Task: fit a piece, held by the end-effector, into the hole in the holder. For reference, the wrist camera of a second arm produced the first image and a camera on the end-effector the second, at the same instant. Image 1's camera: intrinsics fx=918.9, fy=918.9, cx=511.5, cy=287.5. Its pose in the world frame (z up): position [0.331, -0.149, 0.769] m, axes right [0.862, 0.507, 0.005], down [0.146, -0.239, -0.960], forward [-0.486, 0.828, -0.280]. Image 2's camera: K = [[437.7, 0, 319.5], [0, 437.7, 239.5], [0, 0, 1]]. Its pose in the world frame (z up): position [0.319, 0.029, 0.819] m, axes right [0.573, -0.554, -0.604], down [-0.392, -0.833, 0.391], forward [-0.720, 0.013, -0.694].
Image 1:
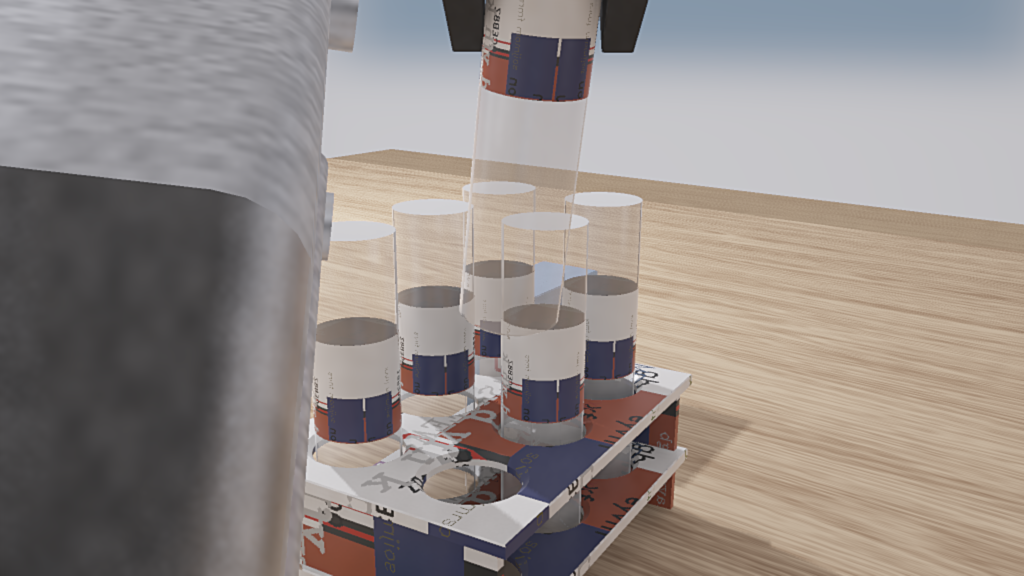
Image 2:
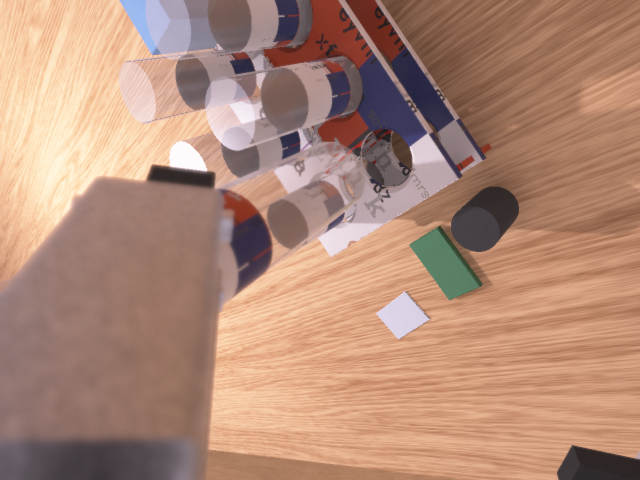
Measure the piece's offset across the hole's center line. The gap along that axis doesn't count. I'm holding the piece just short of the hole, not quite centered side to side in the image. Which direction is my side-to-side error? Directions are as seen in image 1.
Rightward.
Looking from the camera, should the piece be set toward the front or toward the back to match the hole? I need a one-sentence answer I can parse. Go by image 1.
It should be set toward the back.
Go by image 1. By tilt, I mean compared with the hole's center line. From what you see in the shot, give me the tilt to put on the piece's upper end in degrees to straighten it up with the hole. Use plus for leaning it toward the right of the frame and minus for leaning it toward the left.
-5°
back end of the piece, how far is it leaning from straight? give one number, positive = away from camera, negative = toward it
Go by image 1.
-8°
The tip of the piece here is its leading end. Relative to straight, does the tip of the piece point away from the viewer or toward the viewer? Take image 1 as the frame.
away
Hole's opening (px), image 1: (472, 476)
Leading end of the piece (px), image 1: (508, 315)
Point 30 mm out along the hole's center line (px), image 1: (471, 376)
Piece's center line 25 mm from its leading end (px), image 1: (518, 226)
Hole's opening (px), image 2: (383, 160)
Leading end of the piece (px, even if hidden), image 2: (333, 176)
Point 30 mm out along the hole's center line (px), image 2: (346, 179)
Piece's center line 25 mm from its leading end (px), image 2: (299, 196)
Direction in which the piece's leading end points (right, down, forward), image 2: [0.47, -0.38, 0.79]
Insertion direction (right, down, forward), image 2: [0.60, -0.39, 0.69]
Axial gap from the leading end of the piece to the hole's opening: 49 mm
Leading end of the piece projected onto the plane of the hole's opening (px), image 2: (396, 144)
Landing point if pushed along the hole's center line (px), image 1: (507, 482)
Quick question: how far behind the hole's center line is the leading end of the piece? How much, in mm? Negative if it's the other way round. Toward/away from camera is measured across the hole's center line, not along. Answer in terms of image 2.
-10
